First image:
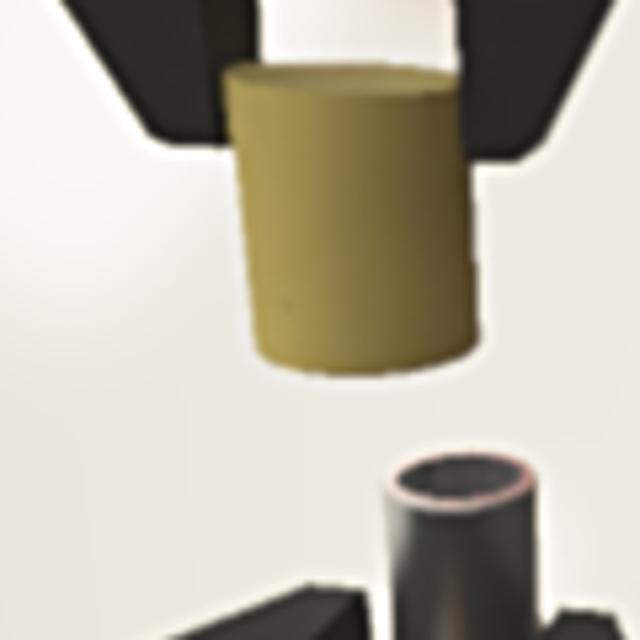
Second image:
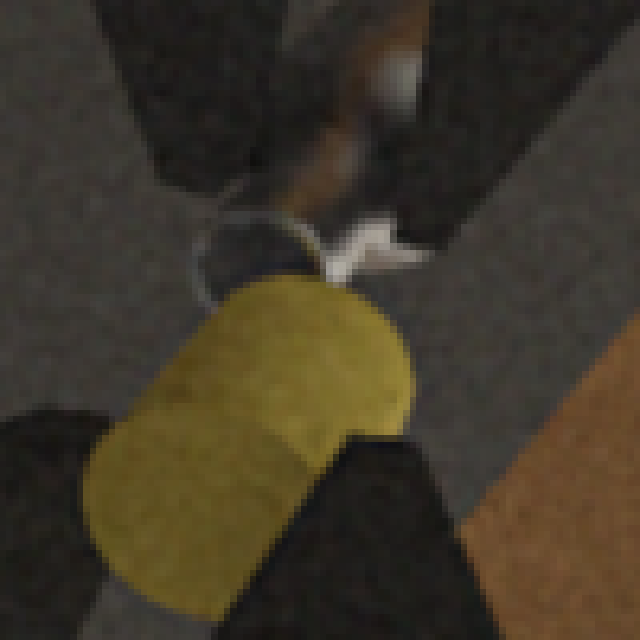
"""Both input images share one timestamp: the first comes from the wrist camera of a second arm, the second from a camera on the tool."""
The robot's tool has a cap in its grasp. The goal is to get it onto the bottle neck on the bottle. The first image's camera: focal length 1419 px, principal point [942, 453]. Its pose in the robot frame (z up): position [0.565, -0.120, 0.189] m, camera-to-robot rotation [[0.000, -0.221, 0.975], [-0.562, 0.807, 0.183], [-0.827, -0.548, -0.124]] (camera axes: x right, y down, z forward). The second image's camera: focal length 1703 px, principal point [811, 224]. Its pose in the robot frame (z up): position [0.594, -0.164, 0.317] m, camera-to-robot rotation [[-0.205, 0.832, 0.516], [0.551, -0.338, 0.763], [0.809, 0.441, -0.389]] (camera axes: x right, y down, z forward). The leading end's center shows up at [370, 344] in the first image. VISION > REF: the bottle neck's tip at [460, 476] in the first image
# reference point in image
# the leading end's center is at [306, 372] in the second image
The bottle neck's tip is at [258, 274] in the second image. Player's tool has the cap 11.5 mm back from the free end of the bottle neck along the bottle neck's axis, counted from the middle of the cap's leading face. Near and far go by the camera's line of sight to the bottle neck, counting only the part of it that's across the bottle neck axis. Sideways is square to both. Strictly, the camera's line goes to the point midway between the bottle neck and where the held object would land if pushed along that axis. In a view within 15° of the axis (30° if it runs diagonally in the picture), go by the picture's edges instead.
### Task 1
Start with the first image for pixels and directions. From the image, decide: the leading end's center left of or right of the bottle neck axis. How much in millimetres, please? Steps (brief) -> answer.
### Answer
Leading end at [370, 344], bottle neck at [460, 476]
Gap along the axis ≈ 11.5 mm
Pushed straight on, it lands at [379, 457]
Its miss has a component of 79.7 px left
Scale that way ≈ 11.03 px/mm
Offset = 79.7 / 11.03 = 7.2 mm
Answer: Left, 7.2 mm
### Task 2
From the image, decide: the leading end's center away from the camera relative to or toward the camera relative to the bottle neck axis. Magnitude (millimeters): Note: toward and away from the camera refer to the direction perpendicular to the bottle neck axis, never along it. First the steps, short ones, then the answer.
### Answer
The first image: leading end at [370, 344], bottle neck at [460, 476]
The second image: leading end at [306, 372], bottle neck at [258, 274]
Let g be the gap along the axis, d the offset away from the first image's camera, and s the offset to the right in the first image
s ≈ -7.2 mm
In the first image it looks 12.8 mm out along the axis: 0.92 g + 0.39 d + 0.01 s = 12.8
In the second image it looks 9.1 mm across the axis (right is positive): 0.77 d - 0.64 s = 9.1
Solving: g = 11.5 mm, d = 5.8 mm
Answer: Away, 5.8 mm
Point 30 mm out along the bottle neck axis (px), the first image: [444, 162]
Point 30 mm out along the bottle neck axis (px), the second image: [132, 421]
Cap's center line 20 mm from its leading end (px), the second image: [229, 483]
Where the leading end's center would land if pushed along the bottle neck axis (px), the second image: [343, 319]
